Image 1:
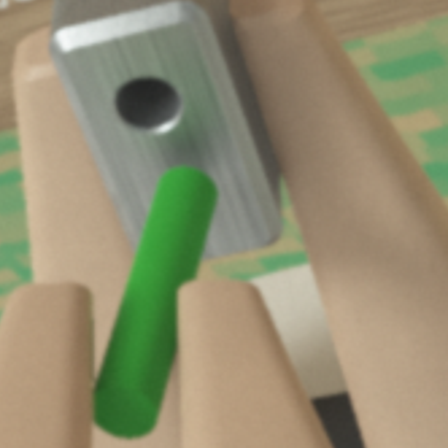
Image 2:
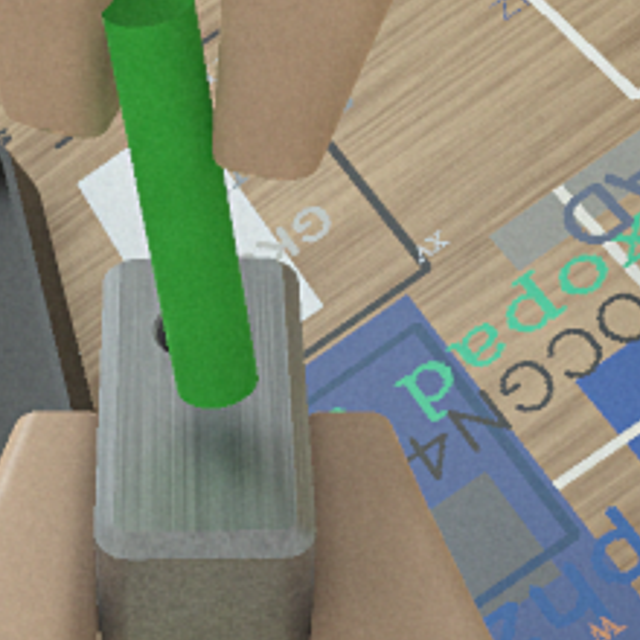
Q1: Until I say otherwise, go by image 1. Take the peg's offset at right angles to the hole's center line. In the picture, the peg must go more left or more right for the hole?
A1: More left

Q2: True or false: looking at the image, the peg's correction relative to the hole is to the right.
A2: False

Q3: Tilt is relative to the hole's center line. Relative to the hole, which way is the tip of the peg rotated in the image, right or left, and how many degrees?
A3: Right, 10 degrees

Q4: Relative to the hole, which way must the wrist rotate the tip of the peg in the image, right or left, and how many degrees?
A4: Left, 10 degrees

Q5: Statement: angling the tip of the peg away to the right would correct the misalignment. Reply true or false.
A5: false

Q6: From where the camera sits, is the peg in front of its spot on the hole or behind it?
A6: behind

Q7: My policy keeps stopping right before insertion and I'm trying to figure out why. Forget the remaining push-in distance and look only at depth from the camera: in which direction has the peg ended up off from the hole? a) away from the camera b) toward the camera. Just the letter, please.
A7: a

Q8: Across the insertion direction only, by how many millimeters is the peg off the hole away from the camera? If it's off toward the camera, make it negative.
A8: +7.9 mm

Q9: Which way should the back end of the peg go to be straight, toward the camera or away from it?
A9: Away from the camera, by 3°.
